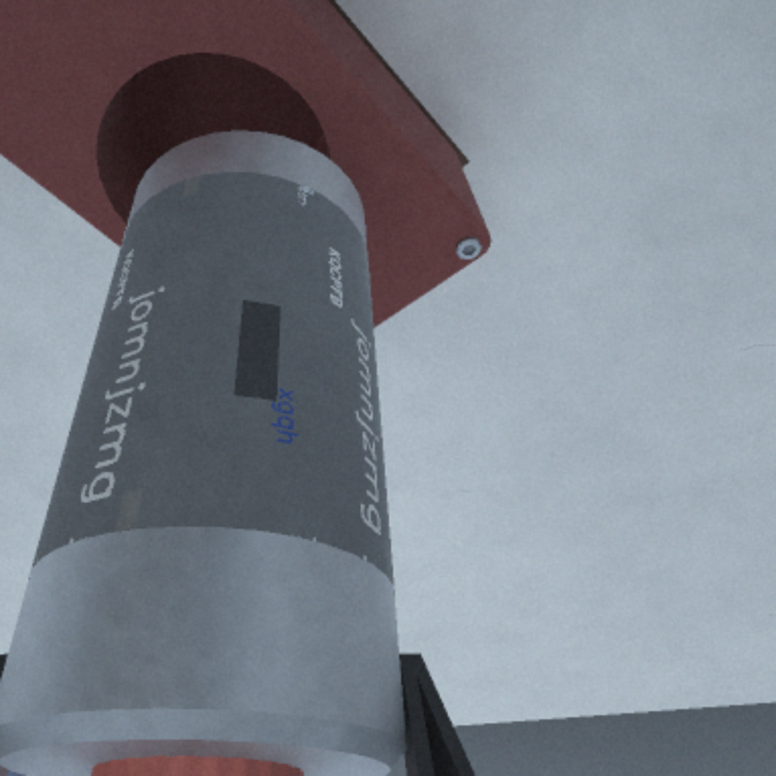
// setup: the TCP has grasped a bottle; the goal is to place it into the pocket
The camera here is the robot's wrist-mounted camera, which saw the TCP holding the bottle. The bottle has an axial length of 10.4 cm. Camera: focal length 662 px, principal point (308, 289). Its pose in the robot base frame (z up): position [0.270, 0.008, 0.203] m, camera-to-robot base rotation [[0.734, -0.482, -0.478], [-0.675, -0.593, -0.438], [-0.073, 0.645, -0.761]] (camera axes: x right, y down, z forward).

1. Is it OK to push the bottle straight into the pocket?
Not yet. Tilt the bottle's tail end 2 deg to the left and 11 deg toward the viewer, pivoting on its leading end. Shift the bottle 9.3 mm to the left and 3.8 mm toward the viewer. Then slide it straight in.

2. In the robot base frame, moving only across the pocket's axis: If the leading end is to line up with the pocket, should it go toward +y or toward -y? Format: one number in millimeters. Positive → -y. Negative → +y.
-9.8

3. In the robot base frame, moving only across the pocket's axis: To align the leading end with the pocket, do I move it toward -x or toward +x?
-x

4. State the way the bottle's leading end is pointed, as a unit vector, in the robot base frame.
[0.04, 0.14, -0.99]

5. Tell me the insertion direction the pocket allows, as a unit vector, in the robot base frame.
[-0.10, 0.00, -1.00]

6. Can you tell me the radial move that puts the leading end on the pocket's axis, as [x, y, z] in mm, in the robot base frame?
[-2.1, 9.8, 0.2]
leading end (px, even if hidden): (250, 221)
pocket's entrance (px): (214, 171)
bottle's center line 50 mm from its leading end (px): (230, 439)
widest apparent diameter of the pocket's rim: 238 px
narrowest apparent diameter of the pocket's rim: 209 px
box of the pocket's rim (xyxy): [96, 53, 330, 266]
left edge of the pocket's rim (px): (96, 145)
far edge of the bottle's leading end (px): (234, 289)
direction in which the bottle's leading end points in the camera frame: [0.00, -0.74, 0.67]
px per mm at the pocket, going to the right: 4.8
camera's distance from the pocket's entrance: 14.5 cm
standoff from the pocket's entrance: 11.2 mm
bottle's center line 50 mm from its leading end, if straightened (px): (226, 398)
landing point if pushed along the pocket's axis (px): (254, 195)
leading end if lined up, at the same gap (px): (208, 196)
